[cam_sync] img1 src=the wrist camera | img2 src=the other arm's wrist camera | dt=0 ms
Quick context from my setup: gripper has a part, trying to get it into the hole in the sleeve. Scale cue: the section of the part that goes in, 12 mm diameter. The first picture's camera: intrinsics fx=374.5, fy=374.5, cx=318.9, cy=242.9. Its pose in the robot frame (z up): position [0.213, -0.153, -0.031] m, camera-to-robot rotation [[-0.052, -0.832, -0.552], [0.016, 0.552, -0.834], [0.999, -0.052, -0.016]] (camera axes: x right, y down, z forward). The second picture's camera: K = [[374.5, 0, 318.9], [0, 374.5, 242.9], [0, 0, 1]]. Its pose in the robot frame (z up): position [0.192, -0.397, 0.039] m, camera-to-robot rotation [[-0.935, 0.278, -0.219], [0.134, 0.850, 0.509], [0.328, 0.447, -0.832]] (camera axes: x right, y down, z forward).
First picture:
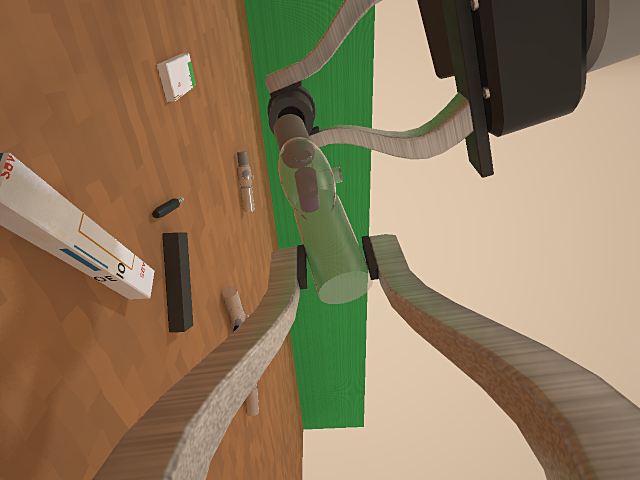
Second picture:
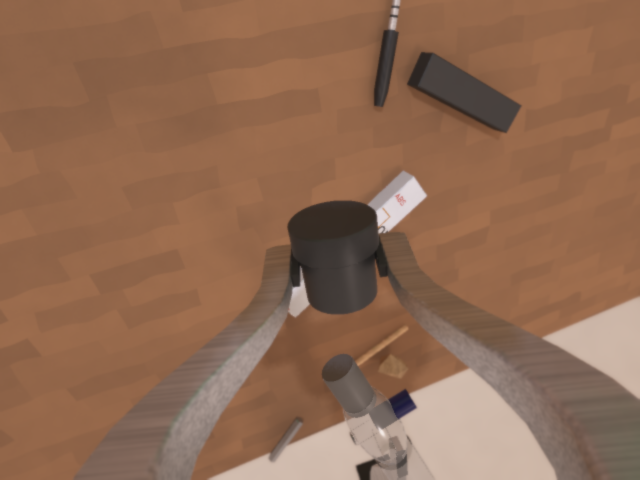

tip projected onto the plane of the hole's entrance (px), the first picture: [290, 108]
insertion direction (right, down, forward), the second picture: [-0.14, -0.86, -0.48]
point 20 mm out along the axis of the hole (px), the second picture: [349, 341]
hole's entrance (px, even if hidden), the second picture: [341, 291]

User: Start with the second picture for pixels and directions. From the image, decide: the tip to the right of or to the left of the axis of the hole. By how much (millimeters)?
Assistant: 5.2 mm left

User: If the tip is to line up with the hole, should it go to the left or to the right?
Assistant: right

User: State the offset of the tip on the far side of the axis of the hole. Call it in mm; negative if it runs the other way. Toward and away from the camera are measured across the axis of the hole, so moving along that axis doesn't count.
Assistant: -1.5
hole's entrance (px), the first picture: [291, 120]
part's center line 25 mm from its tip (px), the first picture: [303, 168]

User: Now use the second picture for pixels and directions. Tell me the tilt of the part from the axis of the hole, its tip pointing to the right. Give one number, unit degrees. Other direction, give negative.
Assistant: -20
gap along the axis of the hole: 29.0 mm

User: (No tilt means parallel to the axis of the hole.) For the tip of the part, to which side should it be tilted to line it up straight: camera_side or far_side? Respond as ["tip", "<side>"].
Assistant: ["tip", "camera_side"]

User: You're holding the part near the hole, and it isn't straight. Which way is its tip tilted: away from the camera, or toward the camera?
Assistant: away
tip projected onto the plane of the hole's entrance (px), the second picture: [324, 297]
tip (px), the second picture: [337, 367]
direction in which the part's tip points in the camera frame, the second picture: [-0.48, -0.80, -0.35]
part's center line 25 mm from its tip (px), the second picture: [369, 415]
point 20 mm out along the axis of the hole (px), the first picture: [290, 134]
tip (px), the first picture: [288, 127]

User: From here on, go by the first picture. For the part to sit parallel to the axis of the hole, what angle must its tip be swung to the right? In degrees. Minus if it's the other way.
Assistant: 12
